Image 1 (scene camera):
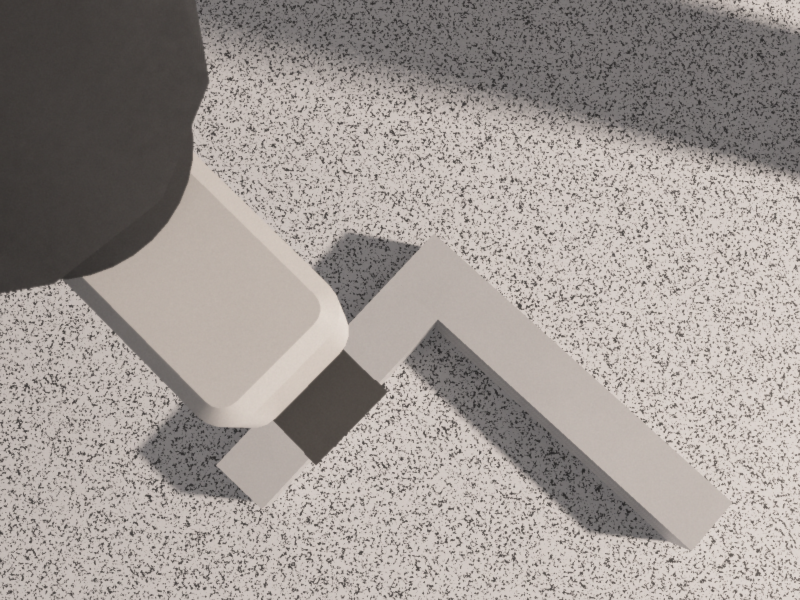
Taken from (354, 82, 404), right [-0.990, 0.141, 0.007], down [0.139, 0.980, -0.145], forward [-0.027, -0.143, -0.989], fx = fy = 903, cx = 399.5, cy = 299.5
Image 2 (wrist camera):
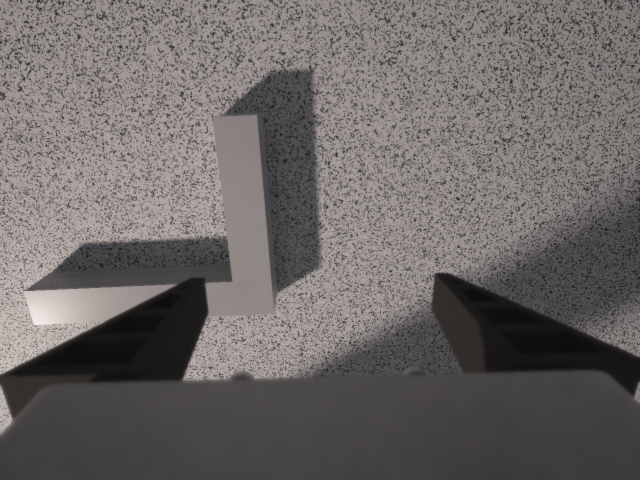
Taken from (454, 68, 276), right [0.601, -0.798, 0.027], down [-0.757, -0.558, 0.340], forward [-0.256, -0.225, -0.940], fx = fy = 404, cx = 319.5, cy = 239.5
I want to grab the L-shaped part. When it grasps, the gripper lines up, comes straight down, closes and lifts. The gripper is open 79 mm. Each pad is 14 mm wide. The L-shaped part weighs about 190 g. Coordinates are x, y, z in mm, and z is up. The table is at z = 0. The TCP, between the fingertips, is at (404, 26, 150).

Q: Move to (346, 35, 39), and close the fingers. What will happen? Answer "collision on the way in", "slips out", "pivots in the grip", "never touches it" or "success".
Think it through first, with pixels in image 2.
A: Open fingertips: (187, 272) and (311, 270)
Their height above the table: 39 mm
Way in: clear.
Between the pads: nothing. They close 8 mm short of it.
Answer: never touches it

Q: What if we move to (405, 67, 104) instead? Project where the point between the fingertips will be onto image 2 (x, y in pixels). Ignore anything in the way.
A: (243, 193)

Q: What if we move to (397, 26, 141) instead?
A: (308, 295)

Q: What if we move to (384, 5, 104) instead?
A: (327, 302)

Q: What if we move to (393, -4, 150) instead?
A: (366, 358)
